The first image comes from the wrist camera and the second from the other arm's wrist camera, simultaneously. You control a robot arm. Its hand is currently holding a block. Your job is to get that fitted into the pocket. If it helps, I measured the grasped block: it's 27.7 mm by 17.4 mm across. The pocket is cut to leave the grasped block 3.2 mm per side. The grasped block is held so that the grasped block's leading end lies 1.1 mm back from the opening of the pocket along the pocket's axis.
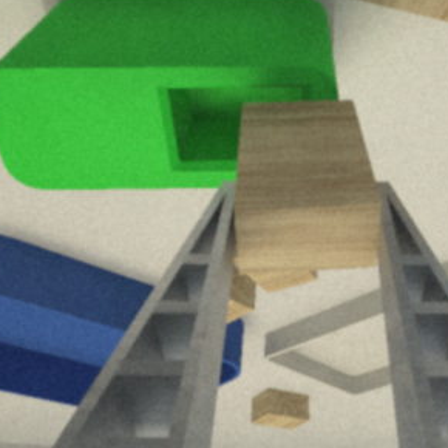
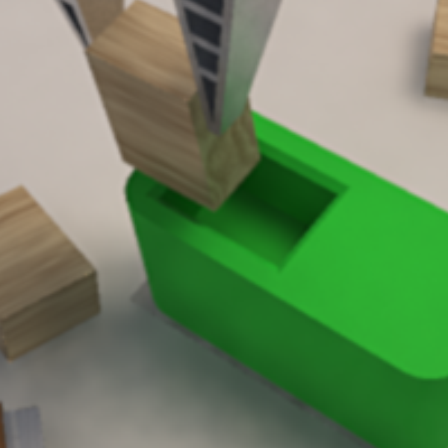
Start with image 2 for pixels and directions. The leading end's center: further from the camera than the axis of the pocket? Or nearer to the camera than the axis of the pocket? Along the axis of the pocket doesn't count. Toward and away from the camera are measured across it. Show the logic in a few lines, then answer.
Image 2: leading end at (190, 160), pocket at (247, 191)
Image 1: leading end at (298, 129), pocket at (237, 130)
Let g be the gap along the axis, d the offset away from image 2's camera, and s the offset to the right in image 2
s ≈ -11.9 mm
In image 2 it looks 8.6 mm out along the axis: 0.6 g + 0.8 d + 0.03 s = 8.6
In image 1 it looks 15.3 mm across the axis (right is positive): 0.82 d - 0.58 s = 15.3
Solving: g = 1.3 mm, d = 10.2 mm
=> further

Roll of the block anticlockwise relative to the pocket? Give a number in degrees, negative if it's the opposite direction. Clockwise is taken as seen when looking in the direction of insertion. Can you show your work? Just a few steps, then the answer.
Across its leading end, its midline runs from (168, 186) to (213, 135)
Matched to the pocket, that would run from (168, 186) to (213, 135)
So it's rolled about 0°
=> 0

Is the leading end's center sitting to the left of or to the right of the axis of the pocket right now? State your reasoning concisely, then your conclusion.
Leading end at (190, 160), pocket at (247, 191)
Gap along the axis ≈ 1.1 mm
Pushed straight in, it lands at (191, 163)
Its miss has a component of 51.2 px to the left
Scale that way ≈ 4.31 px/mm
Offset = 51.2 / 4.31 = 11.9 mm
=> left
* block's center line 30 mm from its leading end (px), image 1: (305, 213)
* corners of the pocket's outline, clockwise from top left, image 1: (165, 92), (303, 91), (303, 164), (177, 166)
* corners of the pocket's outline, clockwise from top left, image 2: (219, 125), (338, 189), (277, 262), (157, 193)
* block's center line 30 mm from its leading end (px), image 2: (167, 72)
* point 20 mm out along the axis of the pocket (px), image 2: (240, 135)
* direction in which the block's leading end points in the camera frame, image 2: [0.14, 0.52, 0.84]
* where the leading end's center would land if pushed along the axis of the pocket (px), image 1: (298, 127)
